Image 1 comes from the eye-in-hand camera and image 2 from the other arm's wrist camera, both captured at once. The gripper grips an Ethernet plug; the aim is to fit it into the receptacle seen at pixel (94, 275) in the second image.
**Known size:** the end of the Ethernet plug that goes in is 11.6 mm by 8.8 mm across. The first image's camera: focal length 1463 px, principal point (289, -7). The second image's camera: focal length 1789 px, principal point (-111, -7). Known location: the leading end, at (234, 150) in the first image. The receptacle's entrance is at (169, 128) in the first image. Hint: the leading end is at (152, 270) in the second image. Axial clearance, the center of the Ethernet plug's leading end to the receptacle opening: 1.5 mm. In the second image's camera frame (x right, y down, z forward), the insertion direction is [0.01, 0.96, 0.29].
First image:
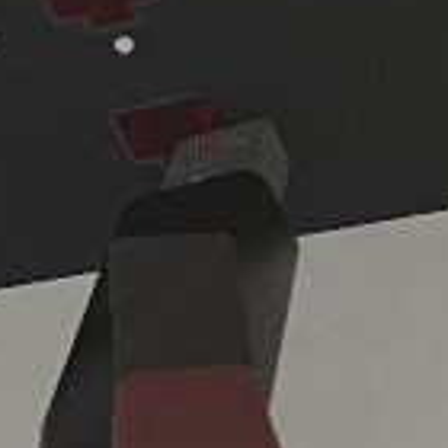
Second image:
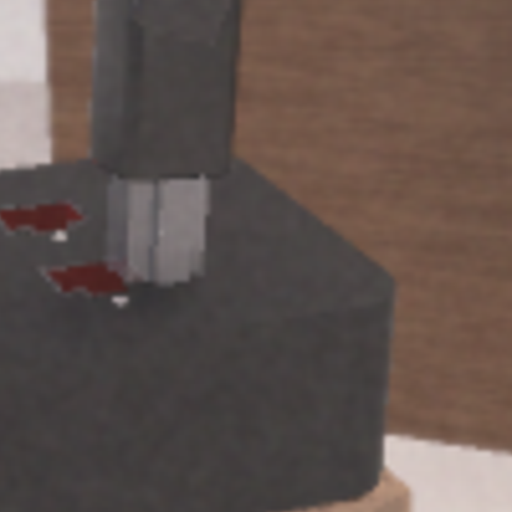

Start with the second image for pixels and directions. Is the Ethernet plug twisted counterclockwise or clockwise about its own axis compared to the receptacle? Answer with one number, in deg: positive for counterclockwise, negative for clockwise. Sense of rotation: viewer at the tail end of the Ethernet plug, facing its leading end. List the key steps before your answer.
Across its leading end, its midline runs from (114, 274) to (190, 267)
Matched to the receptacle, that would run from (114, 274) to (191, 267)
So it's rolled about 2° counterclockwise
Final answer: 2
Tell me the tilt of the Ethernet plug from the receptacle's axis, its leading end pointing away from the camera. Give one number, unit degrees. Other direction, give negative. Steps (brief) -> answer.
Leading end at (152, 270)
30 mm back along its center line: (165, 58)
If it were straight, that would be at (159, 65)
The difference has a component of 8.0 px farther from the camera
At about 2.43 px/mm, that's 8.0 / 2.43 = 3.3 mm
Its tail end leans asin(3.3 / 30) = 6° that way, so its leading end points closer to the camera
Final answer: -6
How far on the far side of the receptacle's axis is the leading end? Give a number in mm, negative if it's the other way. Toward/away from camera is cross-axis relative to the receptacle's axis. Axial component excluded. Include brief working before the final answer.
The second image: leading end at (152, 270), receptacle at (94, 275)
The first image: leading end at (234, 150), receptacle at (169, 128)
Let g be the gap along the axis, d the offset away from the second image's camera, and s the offset to the right in the second image
s ≈ 8.0 mm
In the second image it looks 1.0 mm out along the axis: 0.9 g + 0.43 d - 0.01 s = 1.0
In the first image it looks 0.0 mm out along the axis: 0.67 g - 0.72 d - 0.19 s = 0.0
Solving: g = 1.5 mm, d = -0.7 mm
Final answer: -0.7
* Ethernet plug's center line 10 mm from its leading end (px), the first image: (219, 202)
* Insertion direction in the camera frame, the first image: [0.16, -0.56, 0.81]
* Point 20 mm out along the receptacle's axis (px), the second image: (97, 141)
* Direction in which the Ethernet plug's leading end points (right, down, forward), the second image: [-0.03, 0.98, 0.19]
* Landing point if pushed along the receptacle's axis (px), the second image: (152, 280)
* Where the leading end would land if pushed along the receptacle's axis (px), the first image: (236, 142)
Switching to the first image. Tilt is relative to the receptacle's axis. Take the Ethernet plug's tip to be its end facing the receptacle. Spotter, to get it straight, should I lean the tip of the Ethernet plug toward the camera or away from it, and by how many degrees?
Toward the camera, 6°
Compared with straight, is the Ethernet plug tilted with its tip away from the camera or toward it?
It's tilted with its tip away from the camera.
